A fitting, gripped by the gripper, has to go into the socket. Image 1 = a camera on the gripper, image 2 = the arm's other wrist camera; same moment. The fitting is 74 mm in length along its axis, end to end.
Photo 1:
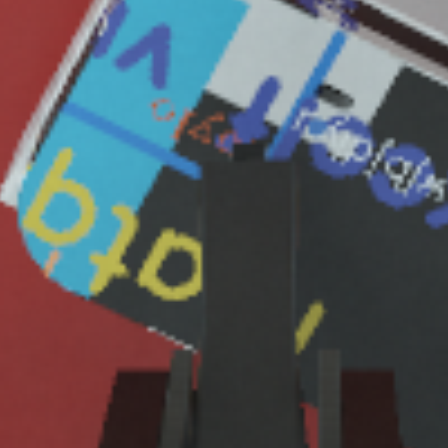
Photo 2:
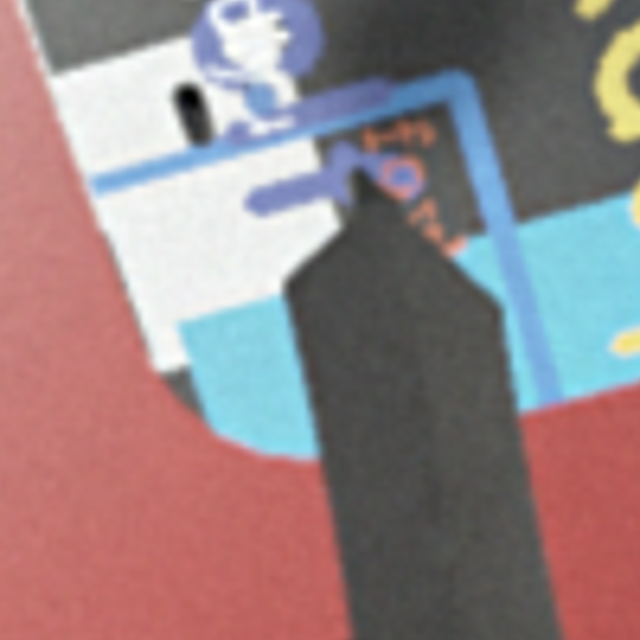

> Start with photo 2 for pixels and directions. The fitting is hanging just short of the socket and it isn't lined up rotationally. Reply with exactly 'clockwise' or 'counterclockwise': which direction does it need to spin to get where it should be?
clockwise
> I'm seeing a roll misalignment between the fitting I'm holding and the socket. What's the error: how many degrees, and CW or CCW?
28° CCW
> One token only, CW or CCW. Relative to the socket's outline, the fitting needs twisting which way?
CW
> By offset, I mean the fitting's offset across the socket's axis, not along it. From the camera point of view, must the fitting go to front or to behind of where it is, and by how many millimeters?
To front, 5 mm
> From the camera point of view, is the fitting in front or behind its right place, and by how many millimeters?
Behind, 5 mm
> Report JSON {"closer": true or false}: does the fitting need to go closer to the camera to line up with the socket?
{"closer": true}
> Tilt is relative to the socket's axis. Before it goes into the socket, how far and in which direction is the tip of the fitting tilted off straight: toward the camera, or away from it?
2° away from the camera
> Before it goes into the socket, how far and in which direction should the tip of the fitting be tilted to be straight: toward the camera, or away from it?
2° toward the camera
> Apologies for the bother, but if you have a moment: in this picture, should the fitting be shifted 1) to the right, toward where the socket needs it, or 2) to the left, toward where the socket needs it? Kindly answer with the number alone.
2
